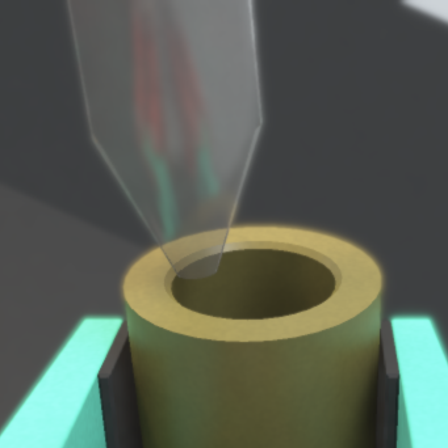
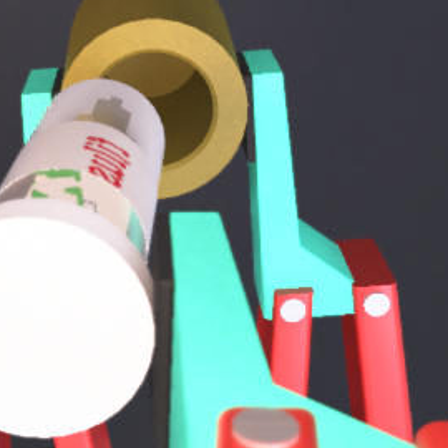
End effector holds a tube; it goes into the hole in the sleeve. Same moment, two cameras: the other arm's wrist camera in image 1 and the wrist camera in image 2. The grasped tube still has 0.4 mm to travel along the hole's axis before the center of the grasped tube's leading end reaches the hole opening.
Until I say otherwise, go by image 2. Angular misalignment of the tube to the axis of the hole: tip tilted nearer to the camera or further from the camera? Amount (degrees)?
5° further

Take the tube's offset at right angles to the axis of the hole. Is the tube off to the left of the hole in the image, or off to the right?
It's off to the left.

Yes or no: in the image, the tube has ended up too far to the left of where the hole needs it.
Yes

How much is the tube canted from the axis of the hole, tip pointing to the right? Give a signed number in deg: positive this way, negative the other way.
+4

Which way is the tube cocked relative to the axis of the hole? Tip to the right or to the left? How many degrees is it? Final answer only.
4° right

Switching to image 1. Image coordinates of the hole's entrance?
[253, 277]

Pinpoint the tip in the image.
[197, 271]

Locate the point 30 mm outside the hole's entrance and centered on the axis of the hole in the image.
[242, 22]

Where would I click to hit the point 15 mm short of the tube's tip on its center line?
[180, 150]

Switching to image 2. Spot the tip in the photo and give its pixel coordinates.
[110, 113]

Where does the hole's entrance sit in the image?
[152, 112]

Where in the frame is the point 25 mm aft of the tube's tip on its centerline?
[95, 156]

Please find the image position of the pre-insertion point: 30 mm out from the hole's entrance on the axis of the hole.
[156, 181]

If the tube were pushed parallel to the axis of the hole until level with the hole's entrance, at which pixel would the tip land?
[110, 112]

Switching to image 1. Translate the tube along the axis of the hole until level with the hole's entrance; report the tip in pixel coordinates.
[197, 274]
